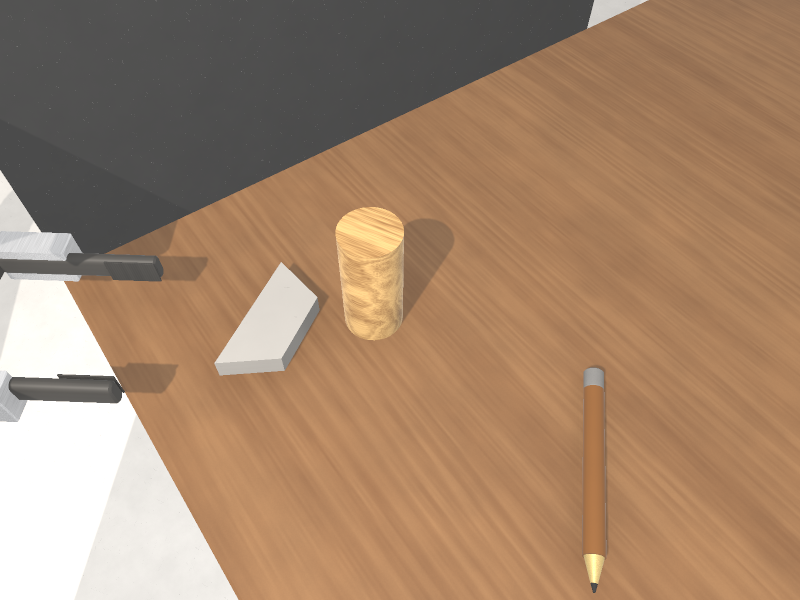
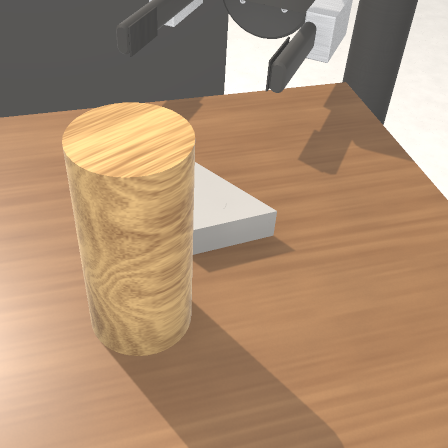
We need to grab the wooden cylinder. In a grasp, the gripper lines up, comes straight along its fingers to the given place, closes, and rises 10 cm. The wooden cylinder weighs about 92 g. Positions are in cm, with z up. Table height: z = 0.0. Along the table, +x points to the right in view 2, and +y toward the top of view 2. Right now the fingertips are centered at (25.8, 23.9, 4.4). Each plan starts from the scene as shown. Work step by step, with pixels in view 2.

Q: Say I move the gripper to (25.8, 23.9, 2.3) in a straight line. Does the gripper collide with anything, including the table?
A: Path of the gripper's tip: (196, 58) to (195, 90)
Height above the table: 4.4 cm to 2.3 cm
After 0.7 cm, the body of the gripper hits the table at (260, 45).
Answer: Yes.

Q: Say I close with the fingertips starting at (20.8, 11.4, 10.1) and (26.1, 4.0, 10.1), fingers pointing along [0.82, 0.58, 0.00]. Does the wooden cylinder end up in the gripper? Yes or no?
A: Open fingertips: (58, 68) and (187, 199)
Their height above the table: 10.1 cm
Way in: clear.
The fingers overlap it by 1.8 cm from their tips.
Width at the pads: 4.3 cm
Once gripped, the pads press on it about 10° from head-on.
Weight: about 92 g
Center of mass: (136, 237)
The pads can hold that.
Answer: Yes

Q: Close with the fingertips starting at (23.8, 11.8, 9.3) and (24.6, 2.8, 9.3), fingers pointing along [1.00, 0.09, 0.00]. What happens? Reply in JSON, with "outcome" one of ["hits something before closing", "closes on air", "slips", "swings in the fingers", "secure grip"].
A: Open fingertips: (137, 85) and (132, 246)
Their height above the table: 9.3 cm
Way in: clear.
The fingers overlap it by 2.5 cm from their tips.
Width at the pads: 4.5 cm
Once gripped, the pads press on it head-on.
Weight: about 92 g
Center of mass: (136, 237)
The pads can hold that.
Answer: {"outcome": "secure grip"}

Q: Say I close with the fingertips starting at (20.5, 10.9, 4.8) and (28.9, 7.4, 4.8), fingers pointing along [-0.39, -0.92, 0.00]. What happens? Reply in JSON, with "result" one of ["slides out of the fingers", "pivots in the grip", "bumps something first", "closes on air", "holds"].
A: Open fingertips: (64, 184) and (260, 249)
Their height above the table: 4.8 cm
Way in: clear.
The fingers overlap it by 0.7 cm from their tips.
They meet a corner or a slope.
That's too steep for friction to hold.
Answer: {"result": "slides out of the fingers"}

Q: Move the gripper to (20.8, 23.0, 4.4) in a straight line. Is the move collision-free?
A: Path of the gripper's tip: (196, 58) to (110, 62)
Height above the table: 4.4 cm to 4.4 cm
Nothing is in the way.
Answer: Yes.

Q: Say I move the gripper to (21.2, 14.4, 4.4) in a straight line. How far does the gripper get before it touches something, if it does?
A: Path of the gripper's tip: (196, 58) to (94, 146)
Height above the table: 4.4 cm to 4.4 cm
Nothing is in the way.
Answer: All the way
